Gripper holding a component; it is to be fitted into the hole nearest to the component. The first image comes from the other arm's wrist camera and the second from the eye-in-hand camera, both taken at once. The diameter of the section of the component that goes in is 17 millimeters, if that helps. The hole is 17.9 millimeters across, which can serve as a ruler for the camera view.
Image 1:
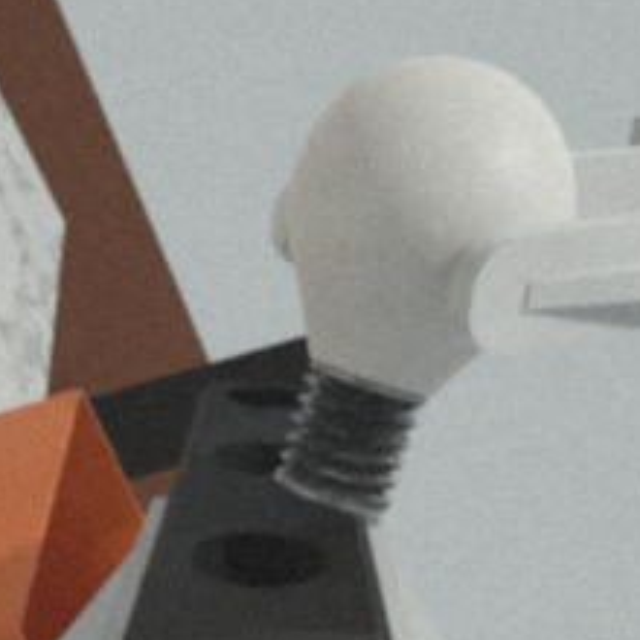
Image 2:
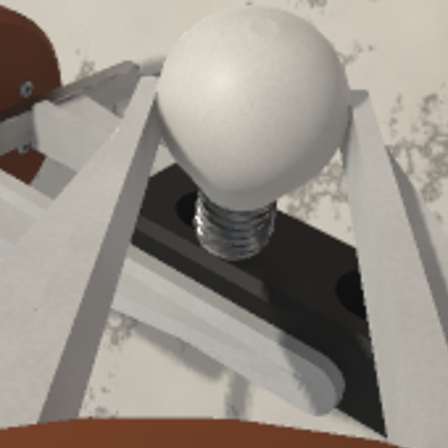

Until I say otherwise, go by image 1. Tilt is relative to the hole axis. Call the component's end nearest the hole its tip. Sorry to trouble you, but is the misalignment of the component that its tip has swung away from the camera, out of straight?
No
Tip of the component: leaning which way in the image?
Left
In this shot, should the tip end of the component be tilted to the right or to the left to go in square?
It should be tilted to the right.
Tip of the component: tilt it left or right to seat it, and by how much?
Right by 15°
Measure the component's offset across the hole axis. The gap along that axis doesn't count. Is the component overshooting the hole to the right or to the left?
right
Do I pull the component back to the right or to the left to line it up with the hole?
left
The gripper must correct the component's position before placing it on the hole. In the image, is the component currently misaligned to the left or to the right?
To the right
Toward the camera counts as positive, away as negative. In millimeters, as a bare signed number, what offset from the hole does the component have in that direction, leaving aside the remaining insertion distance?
-11.2
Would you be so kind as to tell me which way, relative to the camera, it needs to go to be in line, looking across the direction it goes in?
Toward the camera
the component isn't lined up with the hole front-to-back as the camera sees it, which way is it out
back, away from the camera
